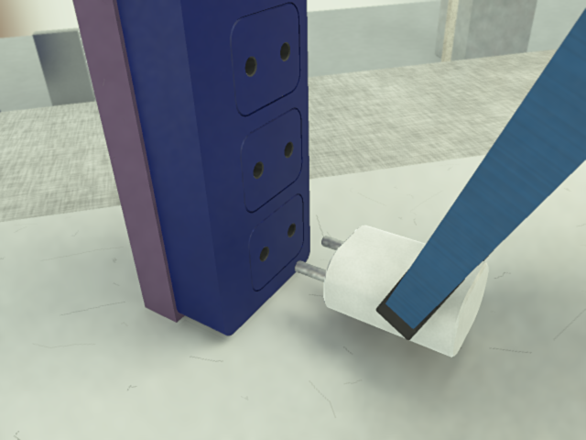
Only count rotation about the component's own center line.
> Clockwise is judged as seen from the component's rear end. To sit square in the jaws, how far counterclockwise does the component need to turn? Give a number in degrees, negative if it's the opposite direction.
-19
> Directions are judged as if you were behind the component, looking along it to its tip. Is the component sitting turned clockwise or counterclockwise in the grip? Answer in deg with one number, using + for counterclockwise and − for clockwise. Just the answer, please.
+19
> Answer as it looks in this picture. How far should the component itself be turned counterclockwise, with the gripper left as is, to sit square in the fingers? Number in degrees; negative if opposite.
-19
